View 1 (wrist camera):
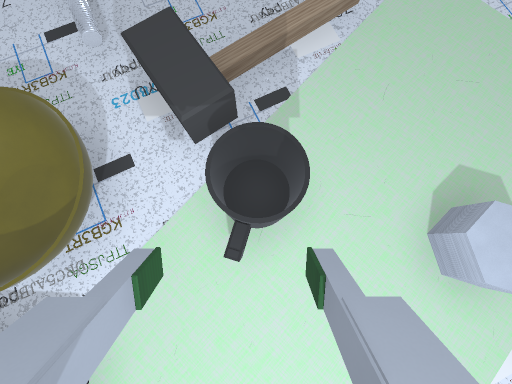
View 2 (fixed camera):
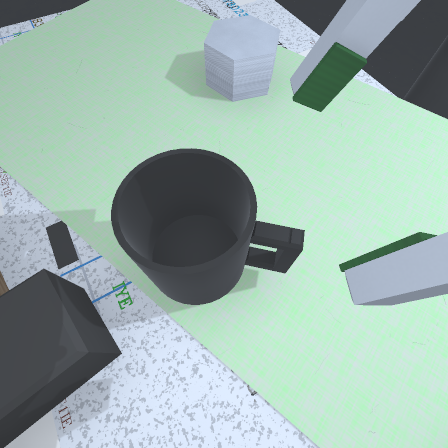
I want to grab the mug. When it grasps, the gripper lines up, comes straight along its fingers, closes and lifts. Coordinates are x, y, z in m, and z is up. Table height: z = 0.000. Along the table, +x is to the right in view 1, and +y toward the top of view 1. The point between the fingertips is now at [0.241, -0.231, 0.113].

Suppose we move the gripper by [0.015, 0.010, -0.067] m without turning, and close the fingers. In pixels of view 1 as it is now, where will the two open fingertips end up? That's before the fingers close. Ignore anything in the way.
[214, 240] and [306, 240]

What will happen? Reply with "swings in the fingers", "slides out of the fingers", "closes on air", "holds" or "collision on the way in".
holds

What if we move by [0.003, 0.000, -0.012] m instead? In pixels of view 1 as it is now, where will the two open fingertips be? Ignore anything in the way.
[176, 259] and [307, 259]

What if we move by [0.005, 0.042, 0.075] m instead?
[72, 102] and [389, 104]

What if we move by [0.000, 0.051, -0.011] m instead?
[176, 171] and [298, 171]
